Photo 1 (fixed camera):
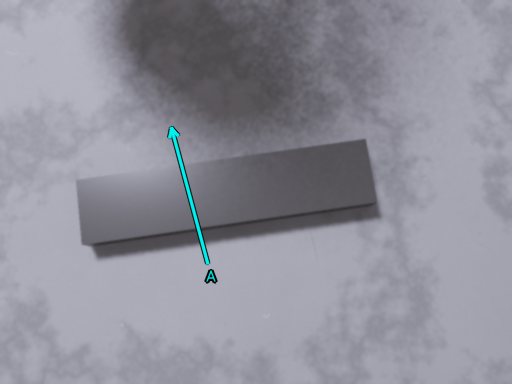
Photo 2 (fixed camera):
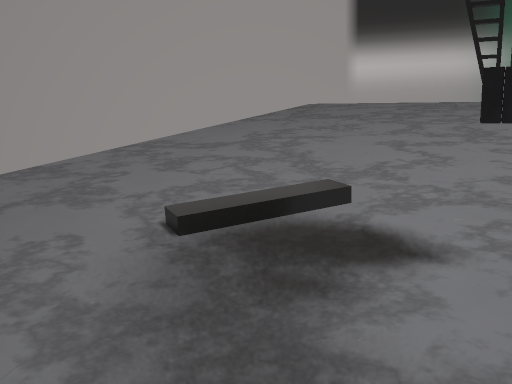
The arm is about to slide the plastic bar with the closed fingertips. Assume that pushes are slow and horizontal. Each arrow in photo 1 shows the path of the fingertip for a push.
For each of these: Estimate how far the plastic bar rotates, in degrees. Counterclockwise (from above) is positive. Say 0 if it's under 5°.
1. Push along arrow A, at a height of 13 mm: -42
